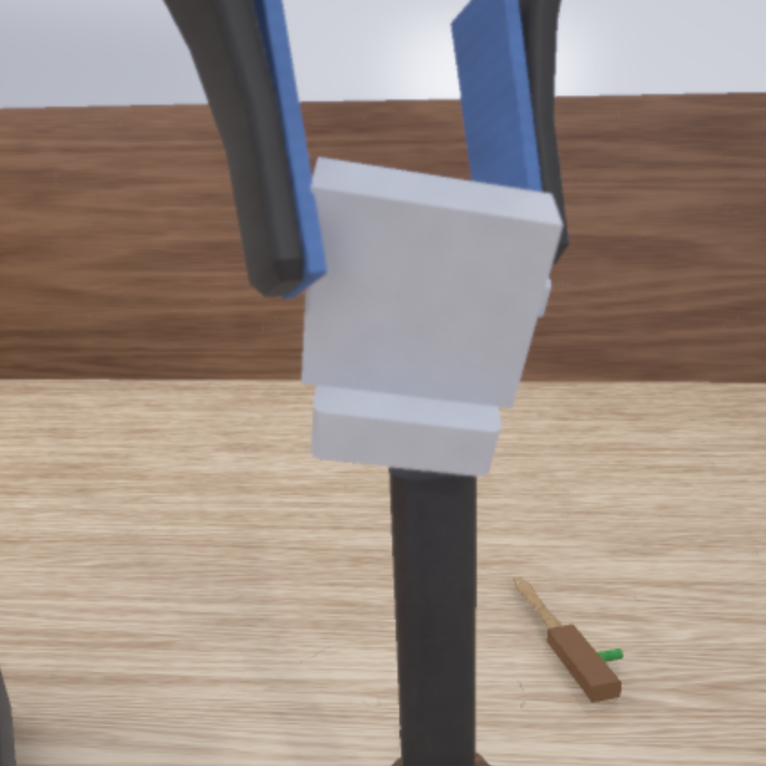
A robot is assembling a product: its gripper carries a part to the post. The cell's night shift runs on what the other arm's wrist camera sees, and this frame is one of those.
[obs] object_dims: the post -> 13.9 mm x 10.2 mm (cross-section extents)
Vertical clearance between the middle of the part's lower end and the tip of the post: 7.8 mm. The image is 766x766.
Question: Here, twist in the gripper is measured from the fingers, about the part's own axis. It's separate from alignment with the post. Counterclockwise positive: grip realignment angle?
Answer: +24°

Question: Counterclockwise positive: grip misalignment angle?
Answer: -24°

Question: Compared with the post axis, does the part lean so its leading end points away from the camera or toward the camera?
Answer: Away

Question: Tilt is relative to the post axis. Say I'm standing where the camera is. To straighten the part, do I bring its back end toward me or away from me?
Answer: Away

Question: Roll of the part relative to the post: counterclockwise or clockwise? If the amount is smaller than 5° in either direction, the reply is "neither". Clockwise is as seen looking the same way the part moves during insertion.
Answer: Clockwise

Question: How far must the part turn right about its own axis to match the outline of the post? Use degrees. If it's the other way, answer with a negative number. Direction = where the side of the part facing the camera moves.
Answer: 13

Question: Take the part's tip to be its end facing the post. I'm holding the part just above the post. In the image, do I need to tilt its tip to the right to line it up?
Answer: Yes

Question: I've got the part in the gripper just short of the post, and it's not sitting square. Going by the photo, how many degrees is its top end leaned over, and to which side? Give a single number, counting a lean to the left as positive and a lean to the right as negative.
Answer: -9°

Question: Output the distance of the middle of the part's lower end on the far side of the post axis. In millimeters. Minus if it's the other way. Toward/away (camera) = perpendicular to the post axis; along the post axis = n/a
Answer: -2.2

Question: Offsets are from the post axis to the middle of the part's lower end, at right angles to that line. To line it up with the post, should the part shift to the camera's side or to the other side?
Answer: the other side

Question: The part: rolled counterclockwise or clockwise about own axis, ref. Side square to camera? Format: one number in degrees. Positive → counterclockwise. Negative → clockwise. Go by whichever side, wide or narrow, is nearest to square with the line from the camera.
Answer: 5
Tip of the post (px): [433, 466]
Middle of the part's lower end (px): [401, 422]
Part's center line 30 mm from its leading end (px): [432, 226]
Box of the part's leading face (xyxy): [309, 372, 489, 478]
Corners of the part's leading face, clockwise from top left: [322, 372], [479, 391], [489, 478], [309, 459]
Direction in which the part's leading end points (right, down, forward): [-0.16, 0.72, 0.67]
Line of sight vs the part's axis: 54°
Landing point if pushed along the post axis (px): [403, 472]
